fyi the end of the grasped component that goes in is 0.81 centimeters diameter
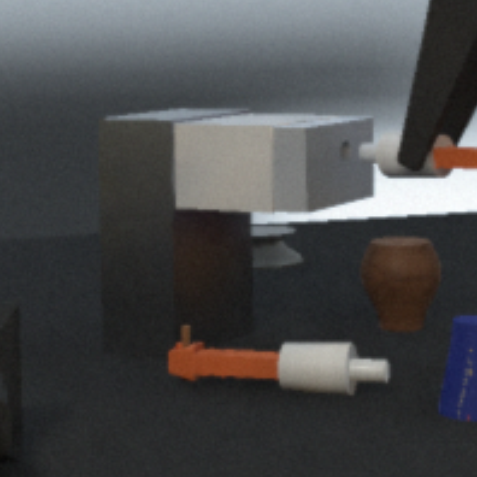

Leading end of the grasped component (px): [364, 153]
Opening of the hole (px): [345, 151]
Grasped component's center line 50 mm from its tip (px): [466, 158]
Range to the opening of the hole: 66.7 cm
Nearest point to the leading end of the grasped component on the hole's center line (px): [368, 152]
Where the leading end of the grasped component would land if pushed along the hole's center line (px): [341, 152]
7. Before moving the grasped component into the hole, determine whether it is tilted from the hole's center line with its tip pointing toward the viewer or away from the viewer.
Away
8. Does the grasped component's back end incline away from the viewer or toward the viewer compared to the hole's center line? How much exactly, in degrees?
Toward, 13°
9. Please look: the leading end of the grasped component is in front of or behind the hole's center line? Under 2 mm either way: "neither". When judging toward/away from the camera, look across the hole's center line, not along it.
In front
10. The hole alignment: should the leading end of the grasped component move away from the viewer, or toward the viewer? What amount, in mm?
Away, 3.6 mm
